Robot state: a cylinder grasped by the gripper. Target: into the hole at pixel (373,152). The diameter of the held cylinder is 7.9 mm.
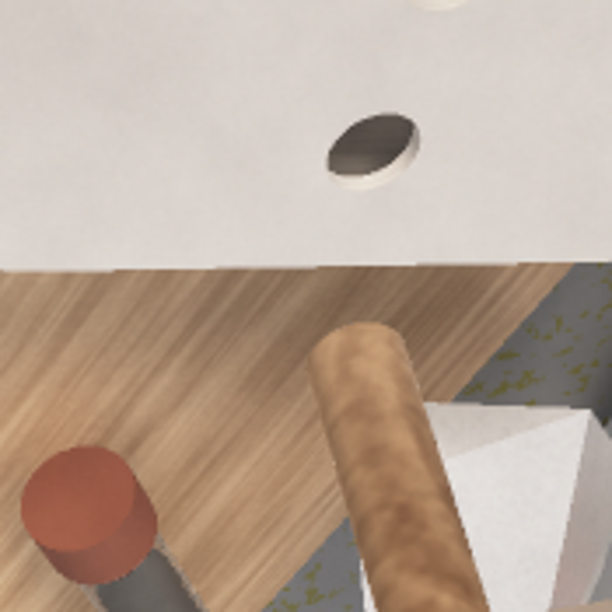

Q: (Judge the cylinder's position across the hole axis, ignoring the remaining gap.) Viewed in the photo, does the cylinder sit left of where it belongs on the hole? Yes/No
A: Yes
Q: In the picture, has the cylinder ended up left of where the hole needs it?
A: Yes
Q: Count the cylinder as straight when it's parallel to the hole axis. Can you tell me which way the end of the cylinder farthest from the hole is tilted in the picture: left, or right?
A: Left
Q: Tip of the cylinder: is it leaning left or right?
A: Right.
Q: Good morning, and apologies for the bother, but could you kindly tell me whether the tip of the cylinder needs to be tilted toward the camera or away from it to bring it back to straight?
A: Toward
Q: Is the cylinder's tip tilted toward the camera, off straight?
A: No.
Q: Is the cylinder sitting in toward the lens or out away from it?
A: in
